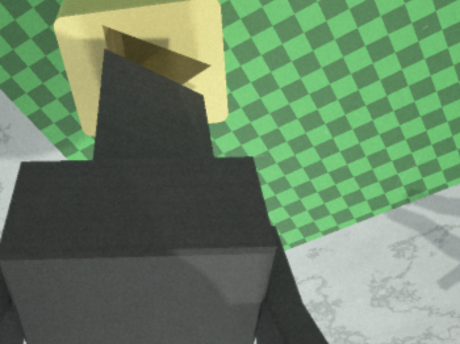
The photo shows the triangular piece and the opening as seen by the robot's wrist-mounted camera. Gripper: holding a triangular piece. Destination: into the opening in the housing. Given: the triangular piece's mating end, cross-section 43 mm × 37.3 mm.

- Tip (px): (140, 95)
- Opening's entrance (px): (145, 73)
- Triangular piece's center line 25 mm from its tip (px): (140, 135)
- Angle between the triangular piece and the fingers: 4°
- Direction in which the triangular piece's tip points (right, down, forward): [-0.03, -0.64, 0.77]
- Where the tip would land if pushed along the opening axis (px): (140, 85)
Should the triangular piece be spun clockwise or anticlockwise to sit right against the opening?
anticlockwise
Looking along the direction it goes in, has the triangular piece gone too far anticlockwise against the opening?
No
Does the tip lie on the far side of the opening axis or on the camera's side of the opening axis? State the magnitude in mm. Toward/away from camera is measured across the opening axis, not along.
5.8 mm to the far side
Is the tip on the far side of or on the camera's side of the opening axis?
Far side
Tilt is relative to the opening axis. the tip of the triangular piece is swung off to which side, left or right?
left
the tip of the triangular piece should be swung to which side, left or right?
right
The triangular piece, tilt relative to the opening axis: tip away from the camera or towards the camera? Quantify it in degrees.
3° towards
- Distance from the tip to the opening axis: 6.1 mm
